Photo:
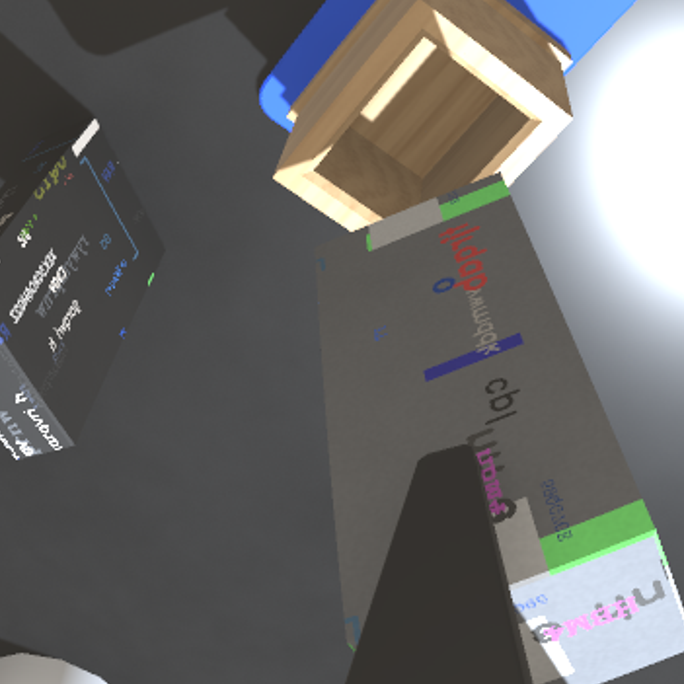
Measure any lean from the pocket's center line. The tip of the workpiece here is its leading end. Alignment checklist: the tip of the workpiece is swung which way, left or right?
left

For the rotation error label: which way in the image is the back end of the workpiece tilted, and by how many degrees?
Right, 9°

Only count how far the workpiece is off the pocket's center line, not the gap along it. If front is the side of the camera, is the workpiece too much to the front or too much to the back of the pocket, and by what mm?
Too much to the back, 1.2 mm.

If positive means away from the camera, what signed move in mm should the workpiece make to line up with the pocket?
-1.2 mm

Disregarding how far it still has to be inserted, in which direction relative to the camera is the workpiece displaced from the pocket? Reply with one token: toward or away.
away

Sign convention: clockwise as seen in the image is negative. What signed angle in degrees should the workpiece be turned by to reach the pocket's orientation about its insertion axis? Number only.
31

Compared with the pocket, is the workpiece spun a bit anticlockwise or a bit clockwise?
clockwise

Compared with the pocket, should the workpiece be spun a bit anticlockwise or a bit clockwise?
anticlockwise

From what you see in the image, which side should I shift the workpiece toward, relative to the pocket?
The left

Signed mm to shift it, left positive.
4.3 mm

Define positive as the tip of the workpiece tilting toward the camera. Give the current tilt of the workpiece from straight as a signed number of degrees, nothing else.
-2

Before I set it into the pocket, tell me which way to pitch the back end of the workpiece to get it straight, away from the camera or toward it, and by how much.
Away from the camera by 2°
